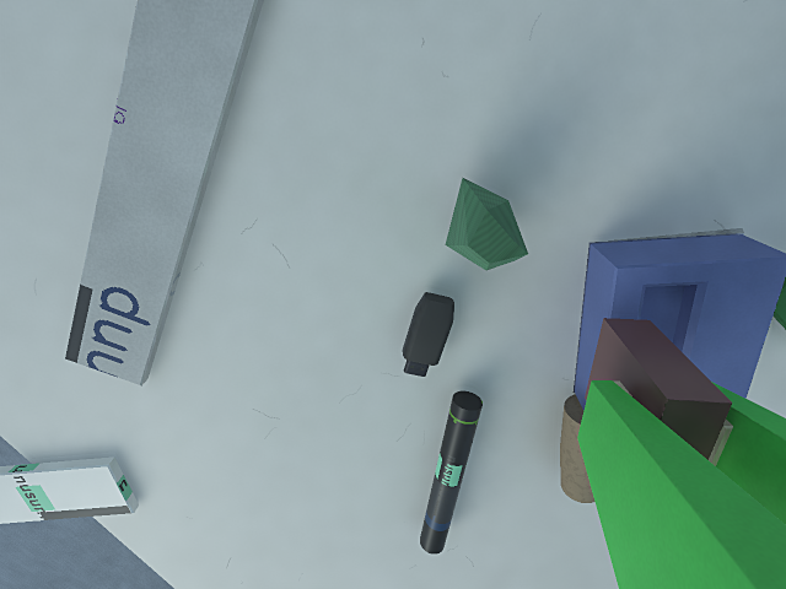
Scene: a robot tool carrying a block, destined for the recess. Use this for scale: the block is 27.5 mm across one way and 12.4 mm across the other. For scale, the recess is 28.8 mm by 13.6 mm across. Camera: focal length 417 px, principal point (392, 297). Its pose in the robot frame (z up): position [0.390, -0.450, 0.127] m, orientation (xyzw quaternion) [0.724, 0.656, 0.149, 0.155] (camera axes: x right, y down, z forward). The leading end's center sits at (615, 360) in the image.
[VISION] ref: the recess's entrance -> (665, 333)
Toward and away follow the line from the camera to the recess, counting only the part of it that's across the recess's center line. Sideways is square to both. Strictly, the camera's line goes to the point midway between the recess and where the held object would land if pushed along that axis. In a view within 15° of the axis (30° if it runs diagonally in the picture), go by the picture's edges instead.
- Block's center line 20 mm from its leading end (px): (646, 404)
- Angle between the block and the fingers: 6°
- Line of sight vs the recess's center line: 40°
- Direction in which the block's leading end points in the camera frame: [0.10, -0.41, 0.91]
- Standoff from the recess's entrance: 0.0049 m
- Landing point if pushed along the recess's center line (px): (608, 351)
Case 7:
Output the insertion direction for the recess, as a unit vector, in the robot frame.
[0.00, 0.10, -0.99]
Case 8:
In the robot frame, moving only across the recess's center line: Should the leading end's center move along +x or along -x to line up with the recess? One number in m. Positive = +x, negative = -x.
-0.0058
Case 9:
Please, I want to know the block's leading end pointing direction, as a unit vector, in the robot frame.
[0.02, 0.11, -0.99]
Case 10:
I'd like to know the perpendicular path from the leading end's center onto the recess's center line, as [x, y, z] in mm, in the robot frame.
[-5.8, 14.8, 1.5]
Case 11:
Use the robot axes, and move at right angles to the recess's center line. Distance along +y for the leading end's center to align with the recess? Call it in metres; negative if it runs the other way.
0.0148
